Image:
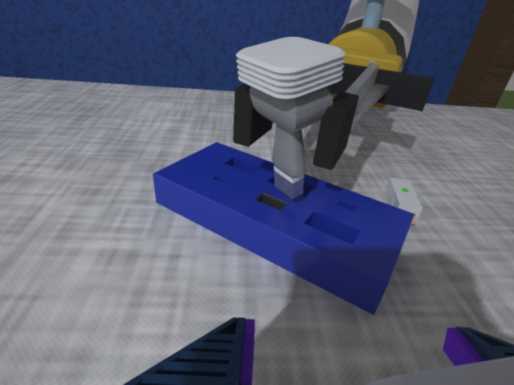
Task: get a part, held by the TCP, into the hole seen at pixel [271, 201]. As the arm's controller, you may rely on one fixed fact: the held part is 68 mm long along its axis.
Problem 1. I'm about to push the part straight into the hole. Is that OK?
No. Tilt the part's back end 7 deg right and 7 deg farther from the camera, pivoting on its leading end. Turn it 21 deg counterclockwise, as seen from its back end. Move the part 8.2 mm left and 1.6 mm closer to the camera. Then push it straight in.

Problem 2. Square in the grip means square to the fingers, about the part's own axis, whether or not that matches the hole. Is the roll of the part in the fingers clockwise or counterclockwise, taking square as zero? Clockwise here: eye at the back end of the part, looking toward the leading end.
Clockwise

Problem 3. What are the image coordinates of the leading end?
[288, 190]

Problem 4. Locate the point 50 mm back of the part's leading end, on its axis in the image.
[289, 97]

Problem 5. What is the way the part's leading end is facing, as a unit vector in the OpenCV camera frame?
[0.06, 0.77, 0.64]

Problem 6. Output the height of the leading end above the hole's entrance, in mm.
7.2 mm

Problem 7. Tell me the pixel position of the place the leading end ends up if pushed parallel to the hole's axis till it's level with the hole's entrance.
[286, 201]

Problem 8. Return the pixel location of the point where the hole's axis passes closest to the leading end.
[272, 189]

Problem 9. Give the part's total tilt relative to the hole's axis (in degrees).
10 deg
